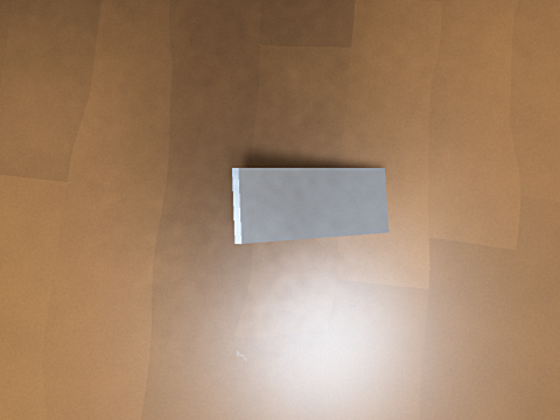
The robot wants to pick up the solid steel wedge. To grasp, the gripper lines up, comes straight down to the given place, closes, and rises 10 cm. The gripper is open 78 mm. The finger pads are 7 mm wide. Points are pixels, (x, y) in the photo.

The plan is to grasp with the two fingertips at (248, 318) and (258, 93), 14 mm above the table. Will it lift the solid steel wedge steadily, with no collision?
Yes.
